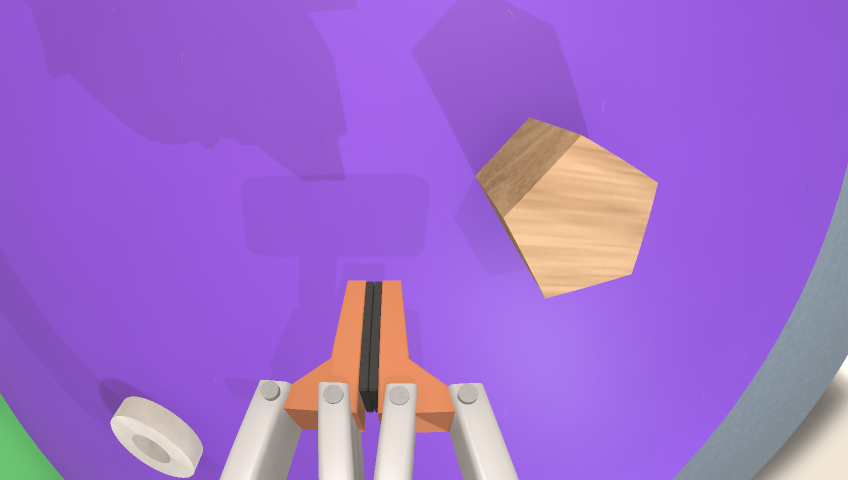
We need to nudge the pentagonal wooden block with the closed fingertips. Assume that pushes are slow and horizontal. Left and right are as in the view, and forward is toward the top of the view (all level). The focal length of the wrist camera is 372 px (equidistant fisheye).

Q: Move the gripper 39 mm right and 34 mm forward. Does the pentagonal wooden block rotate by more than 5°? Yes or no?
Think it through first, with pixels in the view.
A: The push goes from (376, 297) to (516, 186).
In the view, it goes mostly right.
The center of mass is at (560, 200). Projected to the push's height, it's at (580, 217).
The push's line passes above the center of mass.
Pushing right, above the center of mass, turns it clockwise.
Answer: Yes

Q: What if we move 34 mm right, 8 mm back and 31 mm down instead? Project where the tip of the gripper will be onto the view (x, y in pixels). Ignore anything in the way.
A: (473, 268)
